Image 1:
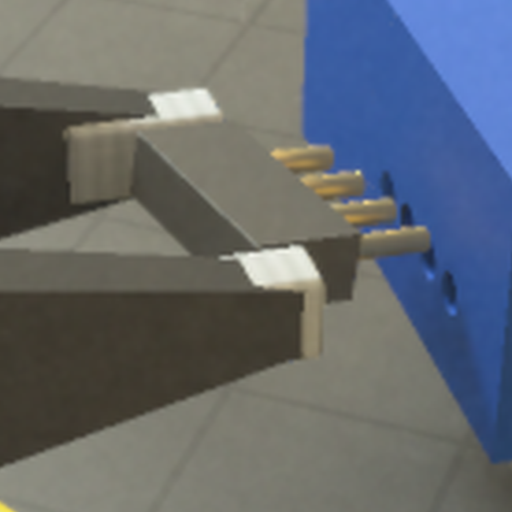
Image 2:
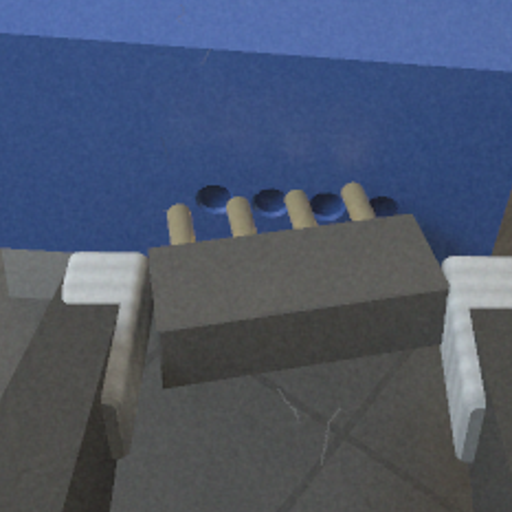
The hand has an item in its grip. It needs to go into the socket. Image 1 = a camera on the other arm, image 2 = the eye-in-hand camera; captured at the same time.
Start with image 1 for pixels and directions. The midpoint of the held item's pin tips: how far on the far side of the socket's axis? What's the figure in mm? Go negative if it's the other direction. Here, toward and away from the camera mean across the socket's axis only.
+1.5
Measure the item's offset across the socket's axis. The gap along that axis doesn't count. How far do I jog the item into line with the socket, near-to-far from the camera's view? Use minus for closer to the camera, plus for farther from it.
-1.5 mm
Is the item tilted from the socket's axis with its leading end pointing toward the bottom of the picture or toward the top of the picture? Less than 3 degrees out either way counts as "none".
none
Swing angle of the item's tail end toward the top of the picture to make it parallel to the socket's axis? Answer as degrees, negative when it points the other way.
-1
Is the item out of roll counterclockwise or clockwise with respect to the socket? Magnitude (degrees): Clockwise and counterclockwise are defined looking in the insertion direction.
Counterclockwise, 4 degrees
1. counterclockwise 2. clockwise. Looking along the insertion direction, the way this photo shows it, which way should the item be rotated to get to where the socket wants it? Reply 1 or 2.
2
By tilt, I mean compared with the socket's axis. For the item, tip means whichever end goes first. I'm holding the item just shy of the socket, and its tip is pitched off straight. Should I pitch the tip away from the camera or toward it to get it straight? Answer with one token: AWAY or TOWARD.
TOWARD
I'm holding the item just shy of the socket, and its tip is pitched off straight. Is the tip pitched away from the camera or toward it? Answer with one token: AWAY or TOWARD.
AWAY
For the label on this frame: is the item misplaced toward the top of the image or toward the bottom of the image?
Top
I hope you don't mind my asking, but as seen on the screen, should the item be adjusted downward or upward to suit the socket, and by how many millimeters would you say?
Downward, 6.2 mm
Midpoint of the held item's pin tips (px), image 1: (374, 197)
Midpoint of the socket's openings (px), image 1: (417, 240)
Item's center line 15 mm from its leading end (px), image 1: (270, 209)
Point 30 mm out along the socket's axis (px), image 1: (187, 272)
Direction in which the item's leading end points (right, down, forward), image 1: [0.90, -0.11, 0.42]
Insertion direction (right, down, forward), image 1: [0.97, -0.13, 0.18]
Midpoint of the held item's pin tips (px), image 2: (267, 202)
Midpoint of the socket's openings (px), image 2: (298, 205)
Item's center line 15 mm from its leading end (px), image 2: (288, 273)
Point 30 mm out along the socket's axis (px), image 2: (296, 383)
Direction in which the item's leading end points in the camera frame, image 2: [-0.21, -0.49, 0.85]
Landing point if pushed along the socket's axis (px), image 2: (268, 180)
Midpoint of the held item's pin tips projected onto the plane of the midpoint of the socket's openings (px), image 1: (407, 192)
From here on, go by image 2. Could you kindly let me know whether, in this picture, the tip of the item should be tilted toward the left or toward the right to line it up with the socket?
The tip should be tilted toward the right.
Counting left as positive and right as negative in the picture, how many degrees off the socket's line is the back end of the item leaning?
-12°
